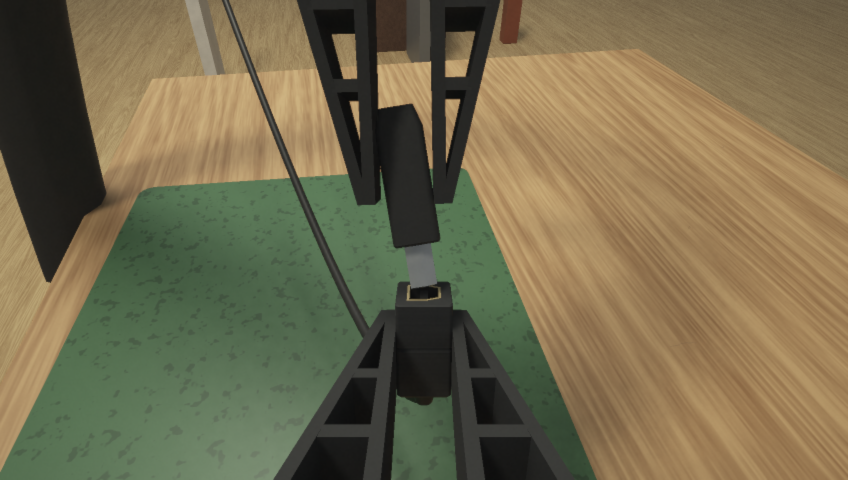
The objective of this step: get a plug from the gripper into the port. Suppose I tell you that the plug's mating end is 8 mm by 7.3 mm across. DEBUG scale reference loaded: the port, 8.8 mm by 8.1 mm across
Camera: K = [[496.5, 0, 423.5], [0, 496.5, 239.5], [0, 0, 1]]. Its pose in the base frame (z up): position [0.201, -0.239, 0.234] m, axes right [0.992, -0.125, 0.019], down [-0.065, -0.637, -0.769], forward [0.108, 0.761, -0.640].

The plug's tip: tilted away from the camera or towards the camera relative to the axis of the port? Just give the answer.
towards
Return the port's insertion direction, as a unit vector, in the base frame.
[-0.03, -0.35, -0.94]
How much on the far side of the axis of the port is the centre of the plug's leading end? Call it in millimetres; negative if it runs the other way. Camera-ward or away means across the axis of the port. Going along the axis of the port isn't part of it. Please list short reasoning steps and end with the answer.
Tip at [424, 284], port at [424, 292]
Gap along the axis ≈ 1.5 mm
Pushed straight in, it lands at [424, 289]
Its miss has a component of 3.3 px away from the camera
Scale that way ≈ 1.5 px/mm
Offset = 3.3 / 1.5 = 2.2 mm
=> 2.2
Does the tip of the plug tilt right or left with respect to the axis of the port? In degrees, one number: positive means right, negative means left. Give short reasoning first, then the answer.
Tip at [424, 284]
30 mm back along its center line: [407, 179]
If it were straight, that would be at [424, 180]
The difference has a component of 17.3 px left
At about 3.69 px/mm, that's 17.3 / 3.69 = 4.7 mm
Its rear end leans asin(4.7 / 30) = 9° that way, so its tip points right
=> 9
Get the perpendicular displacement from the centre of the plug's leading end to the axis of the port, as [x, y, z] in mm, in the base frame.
[-0.4, -2.0, 0.8]
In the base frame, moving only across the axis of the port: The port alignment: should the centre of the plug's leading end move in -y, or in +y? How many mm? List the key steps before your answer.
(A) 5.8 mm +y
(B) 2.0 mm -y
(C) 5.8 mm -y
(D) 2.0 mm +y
Move right ≈ -0.1 mm, along [0.99, -0.12, 0.02]
Move away from the camera ≈ -2.2 mm, along [0.12, 0.93, -0.35]
y: -0.1 × -0.12 + -2.2 × 0.93 = -2.0 mm
=> B
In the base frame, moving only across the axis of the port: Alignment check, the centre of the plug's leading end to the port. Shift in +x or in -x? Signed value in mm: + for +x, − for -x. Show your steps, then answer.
Move right ≈ -0.1 mm, along [0.99, -0.12, 0.02]
Move away from the camera ≈ -2.2 mm, along [0.12, 0.93, -0.35]
x: -0.1 × 0.99 + -2.2 × 0.12 = -0.4 mm
=> -0.4
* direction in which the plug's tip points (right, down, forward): [0.16, 0.98, 0.10]
